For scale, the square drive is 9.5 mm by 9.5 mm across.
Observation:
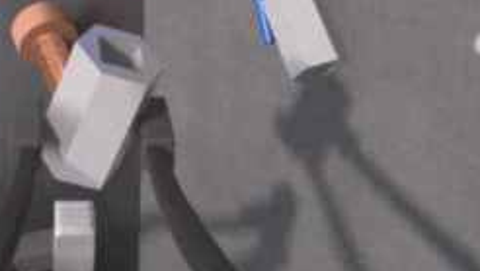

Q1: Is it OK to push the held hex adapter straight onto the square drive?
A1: Not yet. Swing the held hex adapter's back end 18° to the left and 7° toward the viewer, pivoting on its leading end. Then guide it straight on.
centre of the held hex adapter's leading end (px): [76, 156]
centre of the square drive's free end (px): [75, 213]
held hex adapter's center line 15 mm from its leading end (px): [98, 105]
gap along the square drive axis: 19.0 mm
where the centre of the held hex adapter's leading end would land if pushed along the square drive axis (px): [74, 213]
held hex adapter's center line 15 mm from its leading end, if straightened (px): [77, 107]
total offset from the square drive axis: 0.2 mm
